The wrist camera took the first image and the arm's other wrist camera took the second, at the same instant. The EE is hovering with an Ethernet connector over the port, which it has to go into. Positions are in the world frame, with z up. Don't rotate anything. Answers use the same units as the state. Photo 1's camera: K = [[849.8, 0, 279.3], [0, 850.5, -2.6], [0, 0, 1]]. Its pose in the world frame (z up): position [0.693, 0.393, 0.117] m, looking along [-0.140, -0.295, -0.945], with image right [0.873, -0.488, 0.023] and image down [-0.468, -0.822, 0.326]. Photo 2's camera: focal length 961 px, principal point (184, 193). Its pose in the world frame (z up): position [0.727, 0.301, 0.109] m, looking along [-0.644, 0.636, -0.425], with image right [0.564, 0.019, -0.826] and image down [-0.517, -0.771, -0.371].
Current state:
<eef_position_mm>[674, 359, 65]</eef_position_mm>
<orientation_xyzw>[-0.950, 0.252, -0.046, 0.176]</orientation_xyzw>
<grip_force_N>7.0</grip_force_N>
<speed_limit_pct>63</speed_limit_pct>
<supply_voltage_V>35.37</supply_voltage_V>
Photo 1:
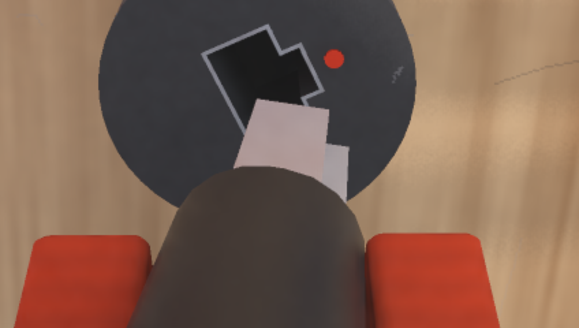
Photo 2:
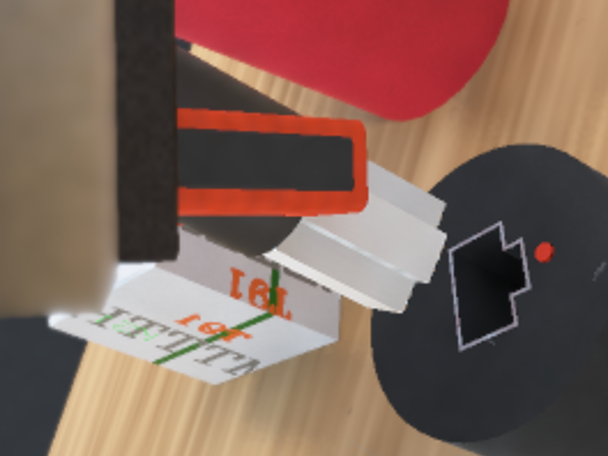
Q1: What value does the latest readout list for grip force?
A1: 7.0 N

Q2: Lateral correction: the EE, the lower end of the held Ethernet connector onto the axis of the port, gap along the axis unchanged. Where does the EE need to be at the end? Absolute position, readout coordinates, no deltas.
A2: [673, 361, 65]
